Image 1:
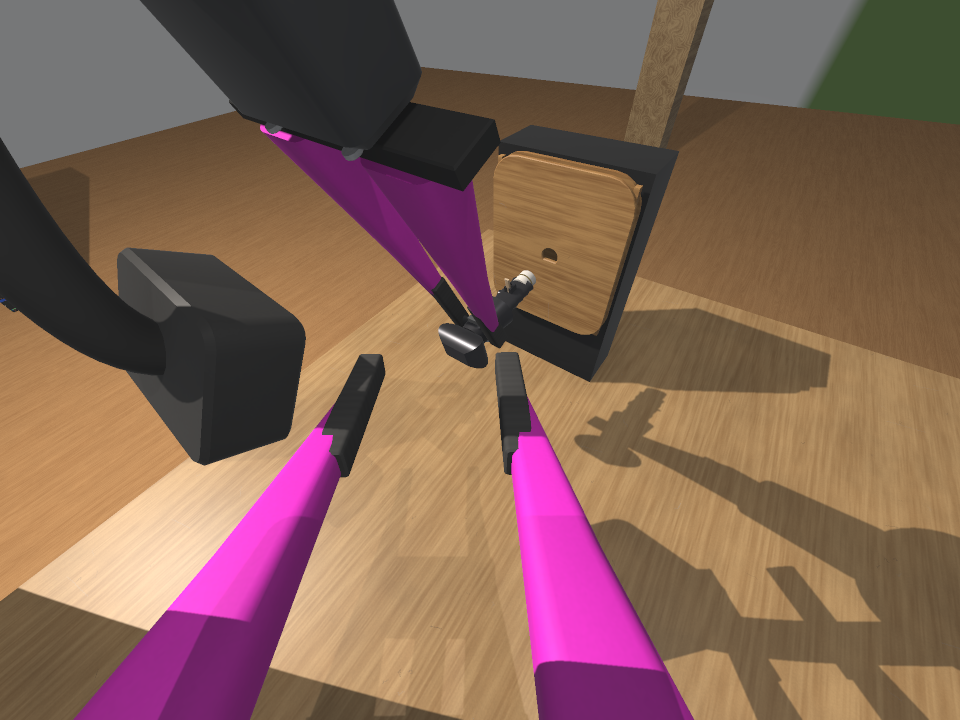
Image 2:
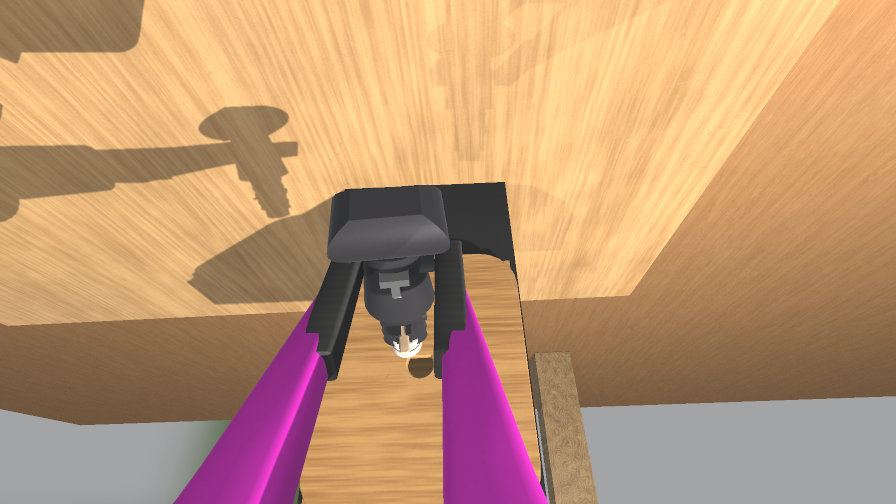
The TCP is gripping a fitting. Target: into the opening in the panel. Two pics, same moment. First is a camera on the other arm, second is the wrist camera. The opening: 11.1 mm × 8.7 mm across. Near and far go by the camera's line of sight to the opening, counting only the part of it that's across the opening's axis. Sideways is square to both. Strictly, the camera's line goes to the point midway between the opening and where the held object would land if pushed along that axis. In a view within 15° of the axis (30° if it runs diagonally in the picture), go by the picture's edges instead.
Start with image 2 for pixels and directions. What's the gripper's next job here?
Tilt the fitting's back end 5.3° left and 6.9° closer to the camera, pivoting on its tip. Turn it 6.0° clockwise, as seen from its back end. Shift the fitting 2 mm right and 1 mm farther from the camera. Then guide it straight in.
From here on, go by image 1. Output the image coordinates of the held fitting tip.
(528, 277)
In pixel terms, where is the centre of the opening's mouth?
(549, 256)
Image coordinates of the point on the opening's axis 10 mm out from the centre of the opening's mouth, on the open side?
(541, 263)
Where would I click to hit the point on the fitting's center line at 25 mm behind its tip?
(504, 302)
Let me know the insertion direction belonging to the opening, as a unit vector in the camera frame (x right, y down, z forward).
[0.59, -0.61, 0.52]
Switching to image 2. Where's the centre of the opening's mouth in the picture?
(420, 363)
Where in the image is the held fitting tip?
(406, 344)
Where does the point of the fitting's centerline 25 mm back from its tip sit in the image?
(401, 307)
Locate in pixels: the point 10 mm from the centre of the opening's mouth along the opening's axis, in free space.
(417, 356)
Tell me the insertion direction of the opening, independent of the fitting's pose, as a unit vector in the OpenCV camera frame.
[0.04, 0.54, 0.84]
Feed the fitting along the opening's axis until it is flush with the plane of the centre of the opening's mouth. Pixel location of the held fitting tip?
(415, 367)
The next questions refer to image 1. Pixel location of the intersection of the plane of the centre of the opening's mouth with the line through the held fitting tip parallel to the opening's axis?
(552, 255)
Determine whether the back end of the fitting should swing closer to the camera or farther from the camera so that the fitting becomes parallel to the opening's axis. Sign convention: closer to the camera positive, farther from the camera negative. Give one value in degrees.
8.4
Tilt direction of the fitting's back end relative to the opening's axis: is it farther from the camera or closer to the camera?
farther
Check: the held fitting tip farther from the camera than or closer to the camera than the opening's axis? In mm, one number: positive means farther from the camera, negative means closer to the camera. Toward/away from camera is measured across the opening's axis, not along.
-3
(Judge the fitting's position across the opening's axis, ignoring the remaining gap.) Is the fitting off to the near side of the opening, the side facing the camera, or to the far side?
near
